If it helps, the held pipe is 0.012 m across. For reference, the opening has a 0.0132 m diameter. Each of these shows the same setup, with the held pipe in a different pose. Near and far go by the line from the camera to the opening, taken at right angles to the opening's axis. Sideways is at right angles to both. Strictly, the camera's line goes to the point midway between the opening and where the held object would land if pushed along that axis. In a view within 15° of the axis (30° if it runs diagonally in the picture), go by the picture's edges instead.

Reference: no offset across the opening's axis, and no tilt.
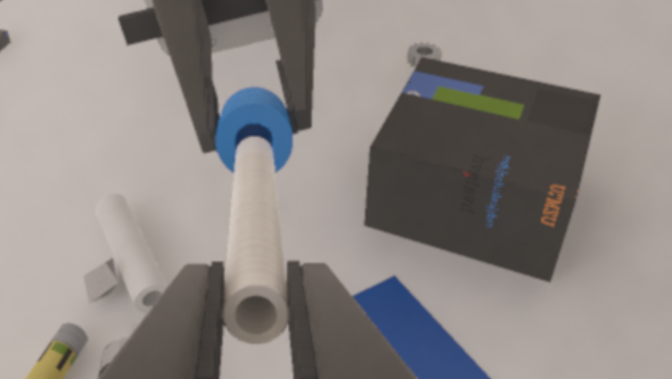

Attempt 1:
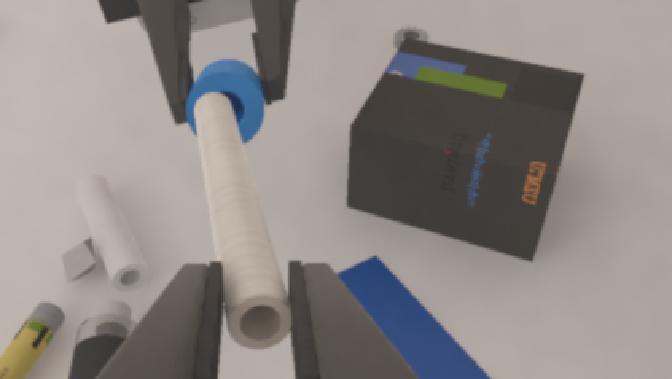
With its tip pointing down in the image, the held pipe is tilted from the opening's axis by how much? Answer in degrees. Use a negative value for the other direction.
-8
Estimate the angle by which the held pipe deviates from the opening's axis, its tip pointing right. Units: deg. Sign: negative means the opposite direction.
-7
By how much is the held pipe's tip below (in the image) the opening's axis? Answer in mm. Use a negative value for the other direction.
-4

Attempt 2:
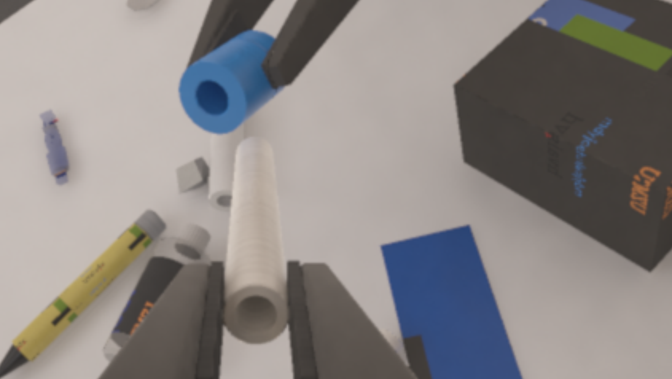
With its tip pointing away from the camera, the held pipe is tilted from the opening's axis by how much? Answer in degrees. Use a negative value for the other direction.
29
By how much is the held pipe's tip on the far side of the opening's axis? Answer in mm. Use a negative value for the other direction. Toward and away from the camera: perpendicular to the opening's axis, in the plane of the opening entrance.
-11

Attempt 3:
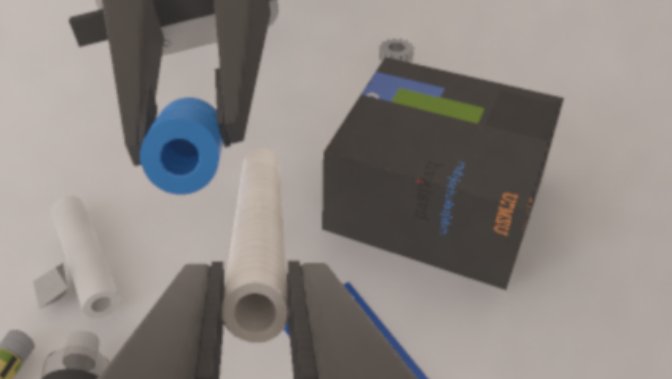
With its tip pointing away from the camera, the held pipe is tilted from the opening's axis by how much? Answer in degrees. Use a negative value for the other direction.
3
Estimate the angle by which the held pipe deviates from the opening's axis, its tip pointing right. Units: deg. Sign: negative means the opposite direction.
1
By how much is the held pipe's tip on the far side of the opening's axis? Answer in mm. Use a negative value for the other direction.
-6

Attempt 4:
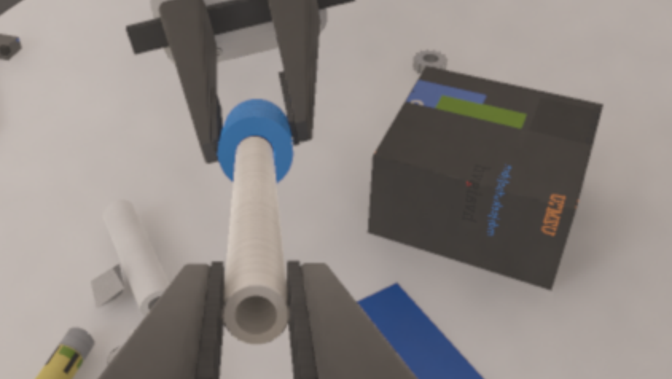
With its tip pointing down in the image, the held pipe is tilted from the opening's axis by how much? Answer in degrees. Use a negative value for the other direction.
0
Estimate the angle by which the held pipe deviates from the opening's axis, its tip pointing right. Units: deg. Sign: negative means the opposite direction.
-1
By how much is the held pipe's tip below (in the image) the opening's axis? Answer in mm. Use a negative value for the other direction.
-6

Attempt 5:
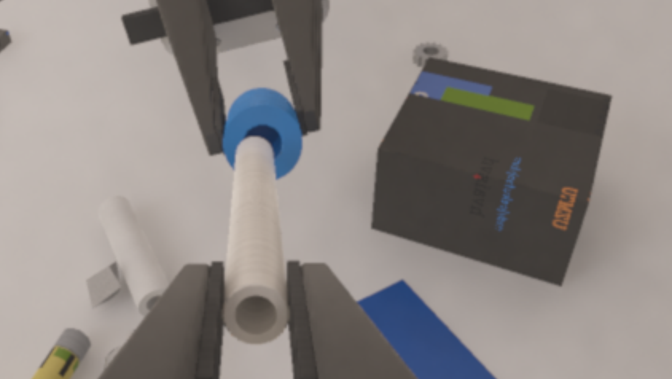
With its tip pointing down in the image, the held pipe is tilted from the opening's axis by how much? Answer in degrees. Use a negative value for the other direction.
0
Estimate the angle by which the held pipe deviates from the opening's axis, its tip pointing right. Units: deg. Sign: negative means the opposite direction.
0
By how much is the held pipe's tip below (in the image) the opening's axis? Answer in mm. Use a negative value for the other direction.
1

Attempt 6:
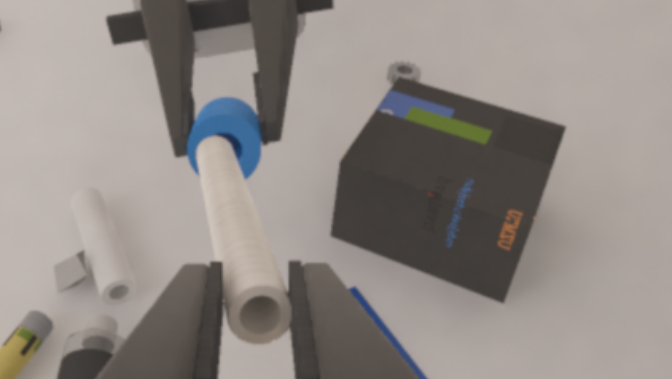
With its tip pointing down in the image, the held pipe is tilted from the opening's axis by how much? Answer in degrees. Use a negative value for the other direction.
0
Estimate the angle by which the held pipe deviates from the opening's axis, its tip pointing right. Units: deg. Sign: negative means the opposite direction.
-7
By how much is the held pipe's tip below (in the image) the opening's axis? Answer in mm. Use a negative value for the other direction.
-6
